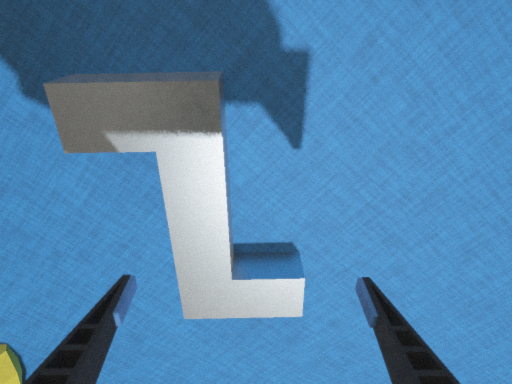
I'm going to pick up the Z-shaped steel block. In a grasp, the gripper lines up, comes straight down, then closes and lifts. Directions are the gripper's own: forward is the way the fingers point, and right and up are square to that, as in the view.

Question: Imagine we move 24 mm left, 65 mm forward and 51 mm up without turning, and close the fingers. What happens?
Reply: A finger hits the Z-shaped steel block on the way in.

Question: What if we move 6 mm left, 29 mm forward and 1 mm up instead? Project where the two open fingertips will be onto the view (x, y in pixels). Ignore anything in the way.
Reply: (142, 228) and (321, 230)

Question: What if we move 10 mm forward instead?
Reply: (145, 260) and (348, 263)

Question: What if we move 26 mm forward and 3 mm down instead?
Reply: (157, 240) and (337, 243)

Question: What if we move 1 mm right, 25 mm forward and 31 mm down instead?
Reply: (165, 294) and (330, 295)
